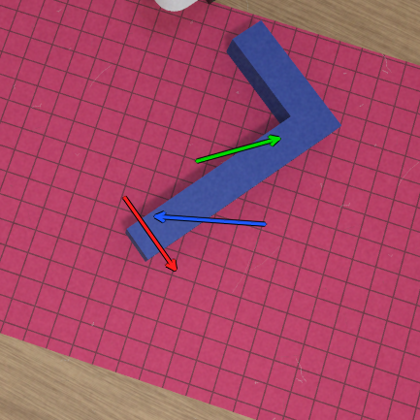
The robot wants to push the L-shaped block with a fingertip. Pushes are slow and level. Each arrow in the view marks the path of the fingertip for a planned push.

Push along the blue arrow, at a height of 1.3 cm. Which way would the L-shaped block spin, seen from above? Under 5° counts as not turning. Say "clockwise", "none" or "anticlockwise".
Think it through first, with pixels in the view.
The push goes from (264, 224) to (156, 216).
In the view, it goes mostly left.
The center of mass is at (243, 148).
The push's line passes below the center of mass.
Pushing left, below the center of mass, turns it clockwise.
Answer: clockwise
